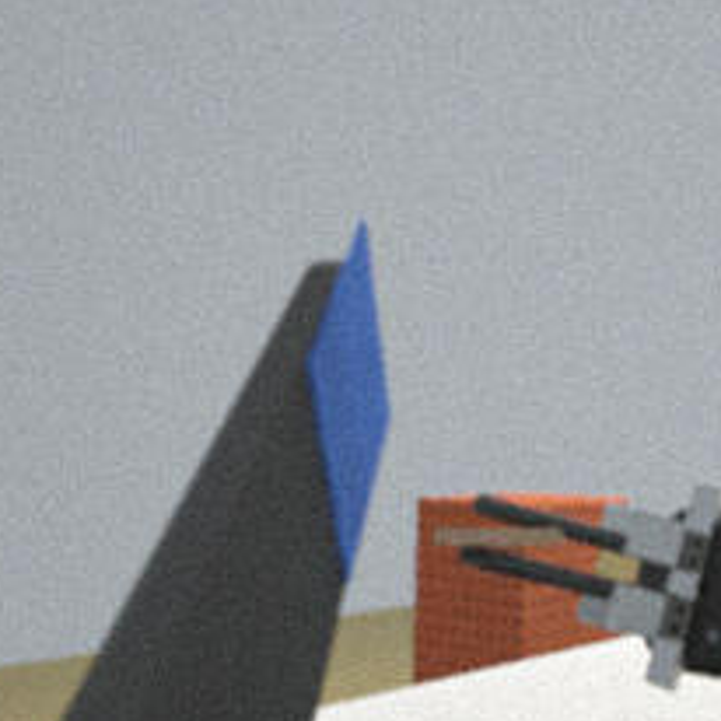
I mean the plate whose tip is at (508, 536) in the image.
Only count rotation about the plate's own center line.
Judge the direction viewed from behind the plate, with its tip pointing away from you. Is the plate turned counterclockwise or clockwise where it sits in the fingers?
clockwise
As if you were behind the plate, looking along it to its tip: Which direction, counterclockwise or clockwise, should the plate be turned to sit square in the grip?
counterclockwise
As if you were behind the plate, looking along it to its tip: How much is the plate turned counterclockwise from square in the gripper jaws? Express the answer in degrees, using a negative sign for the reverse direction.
-16
